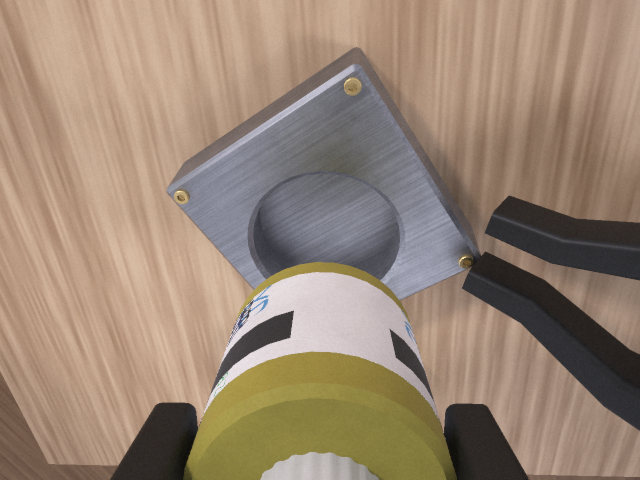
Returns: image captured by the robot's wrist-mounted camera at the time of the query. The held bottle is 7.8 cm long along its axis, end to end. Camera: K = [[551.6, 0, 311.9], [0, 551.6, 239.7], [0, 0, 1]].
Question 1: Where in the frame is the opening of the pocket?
[325, 243]
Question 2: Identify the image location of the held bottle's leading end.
[322, 342]
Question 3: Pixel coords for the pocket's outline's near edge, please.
[332, 176]
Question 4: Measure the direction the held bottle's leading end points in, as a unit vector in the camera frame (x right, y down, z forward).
[0.03, -0.32, 0.95]
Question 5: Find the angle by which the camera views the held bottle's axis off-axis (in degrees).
29 degrees
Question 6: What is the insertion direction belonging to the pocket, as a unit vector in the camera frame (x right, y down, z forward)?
[0.08, -0.53, 0.84]
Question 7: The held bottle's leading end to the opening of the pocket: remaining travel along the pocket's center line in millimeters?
54.0 mm
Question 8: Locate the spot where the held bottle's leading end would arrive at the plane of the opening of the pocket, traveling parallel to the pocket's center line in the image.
[331, 248]
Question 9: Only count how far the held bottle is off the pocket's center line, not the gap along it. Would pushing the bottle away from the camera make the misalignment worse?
Yes
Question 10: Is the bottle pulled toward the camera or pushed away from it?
pushed
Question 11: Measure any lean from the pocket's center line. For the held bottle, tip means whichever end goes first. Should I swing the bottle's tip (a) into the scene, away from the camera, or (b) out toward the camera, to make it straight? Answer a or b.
b
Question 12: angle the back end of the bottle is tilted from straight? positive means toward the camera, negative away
+14°
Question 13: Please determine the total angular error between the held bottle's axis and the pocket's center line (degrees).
14 degrees
